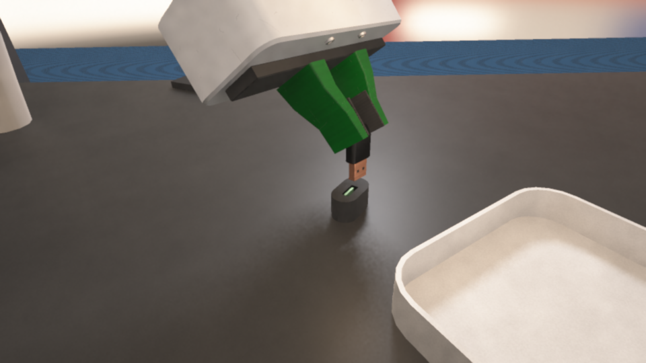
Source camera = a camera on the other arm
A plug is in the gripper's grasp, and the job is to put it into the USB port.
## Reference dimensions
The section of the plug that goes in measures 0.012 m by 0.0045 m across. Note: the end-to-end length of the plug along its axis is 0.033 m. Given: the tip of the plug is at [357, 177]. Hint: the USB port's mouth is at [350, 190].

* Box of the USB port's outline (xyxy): [341, 184, 358, 196]
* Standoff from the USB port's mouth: 11.6 mm
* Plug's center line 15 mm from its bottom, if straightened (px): [358, 155]
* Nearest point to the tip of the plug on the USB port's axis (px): [350, 174]
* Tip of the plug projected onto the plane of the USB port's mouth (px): [356, 192]
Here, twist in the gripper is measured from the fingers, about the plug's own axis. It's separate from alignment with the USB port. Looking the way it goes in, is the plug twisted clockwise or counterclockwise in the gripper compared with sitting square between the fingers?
It's twisted clockwise in the gripper.
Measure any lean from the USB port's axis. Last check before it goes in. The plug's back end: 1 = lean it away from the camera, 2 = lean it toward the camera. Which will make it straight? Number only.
2
